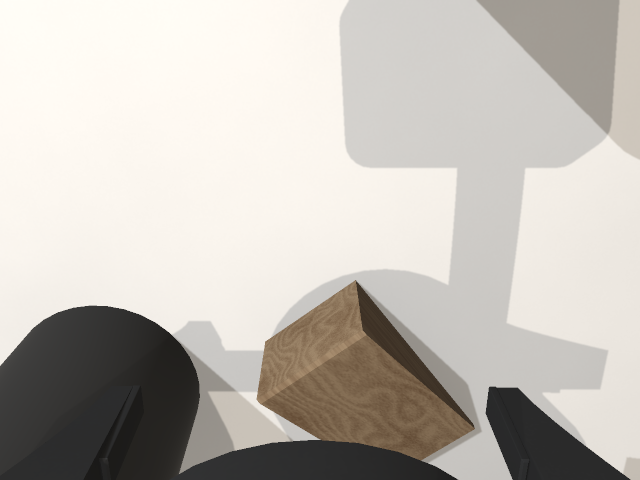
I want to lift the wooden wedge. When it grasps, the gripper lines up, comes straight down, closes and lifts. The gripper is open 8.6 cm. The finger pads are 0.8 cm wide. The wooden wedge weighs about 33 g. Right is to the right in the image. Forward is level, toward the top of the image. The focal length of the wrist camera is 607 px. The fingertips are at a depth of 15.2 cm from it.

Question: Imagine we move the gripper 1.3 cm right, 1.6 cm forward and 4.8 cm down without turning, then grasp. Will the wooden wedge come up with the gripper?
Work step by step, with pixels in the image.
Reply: Open fingertips: (219, 260) and (492, 261)
Their height above the table: 1.0 cm
Way in: clear.
Between the pads: nothing. They close 0.7 cm to the side of it.
Answer: No.

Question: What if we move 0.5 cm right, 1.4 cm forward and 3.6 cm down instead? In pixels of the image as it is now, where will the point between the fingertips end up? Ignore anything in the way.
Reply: (333, 285)

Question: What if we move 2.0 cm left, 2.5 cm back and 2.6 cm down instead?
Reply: (249, 415)

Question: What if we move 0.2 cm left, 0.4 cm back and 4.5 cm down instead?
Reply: (310, 324)

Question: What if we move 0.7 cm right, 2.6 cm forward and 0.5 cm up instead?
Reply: (344, 313)

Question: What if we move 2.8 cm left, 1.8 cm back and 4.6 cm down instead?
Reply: (232, 358)

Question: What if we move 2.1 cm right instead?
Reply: (399, 398)

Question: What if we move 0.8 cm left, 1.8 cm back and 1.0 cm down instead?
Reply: (286, 429)

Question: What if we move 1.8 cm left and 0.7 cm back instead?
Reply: (243, 421)
